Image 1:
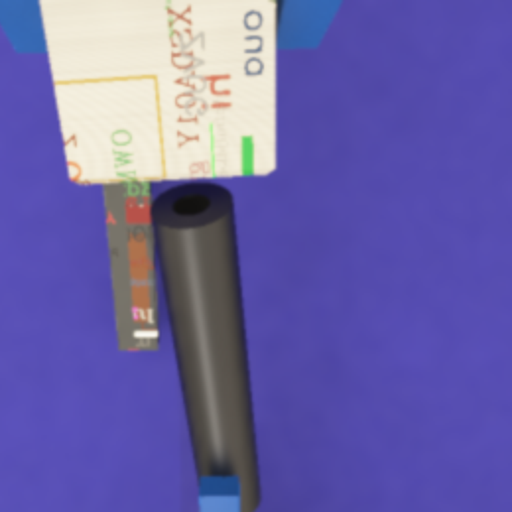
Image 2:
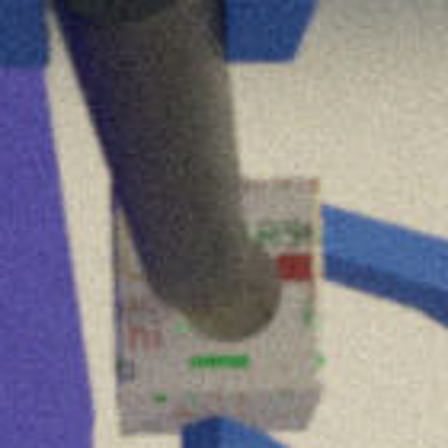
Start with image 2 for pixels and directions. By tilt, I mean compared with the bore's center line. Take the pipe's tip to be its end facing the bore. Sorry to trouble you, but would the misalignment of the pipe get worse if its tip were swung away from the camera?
Yes
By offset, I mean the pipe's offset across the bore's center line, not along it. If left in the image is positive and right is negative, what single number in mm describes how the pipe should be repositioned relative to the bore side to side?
-7 mm
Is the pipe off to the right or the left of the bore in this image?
The left
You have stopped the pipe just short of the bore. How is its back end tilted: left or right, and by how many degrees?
Left, 5°
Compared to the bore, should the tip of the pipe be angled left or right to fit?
Left.
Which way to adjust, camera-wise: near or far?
Far.
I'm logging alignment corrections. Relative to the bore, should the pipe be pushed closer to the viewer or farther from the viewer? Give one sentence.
It should be pushed farther from the viewer.
